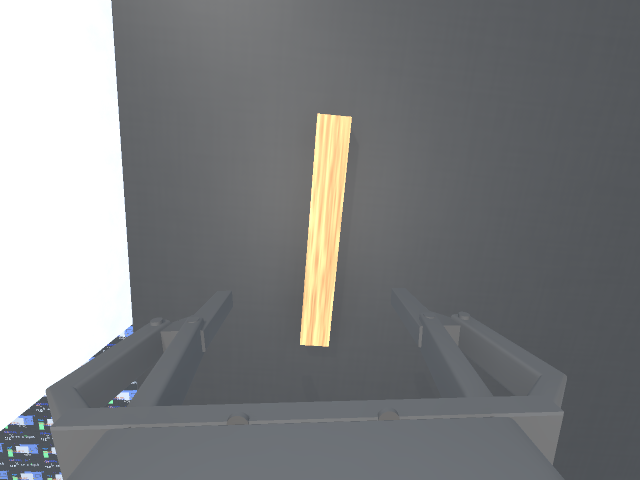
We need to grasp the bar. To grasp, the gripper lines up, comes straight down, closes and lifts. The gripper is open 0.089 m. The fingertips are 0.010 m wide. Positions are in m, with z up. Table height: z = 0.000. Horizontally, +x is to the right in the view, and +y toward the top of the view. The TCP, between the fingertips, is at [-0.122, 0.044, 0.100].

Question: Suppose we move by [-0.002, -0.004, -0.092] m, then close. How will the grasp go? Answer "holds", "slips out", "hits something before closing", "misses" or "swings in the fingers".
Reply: holds

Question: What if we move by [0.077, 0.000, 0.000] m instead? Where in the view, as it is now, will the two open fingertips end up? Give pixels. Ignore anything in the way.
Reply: [369, 297] and [523, 294]

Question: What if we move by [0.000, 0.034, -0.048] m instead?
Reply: [248, 224] and [374, 223]

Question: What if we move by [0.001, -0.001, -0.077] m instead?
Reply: [259, 260] and [366, 259]

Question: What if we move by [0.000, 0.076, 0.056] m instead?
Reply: [164, 140] and [455, 140]
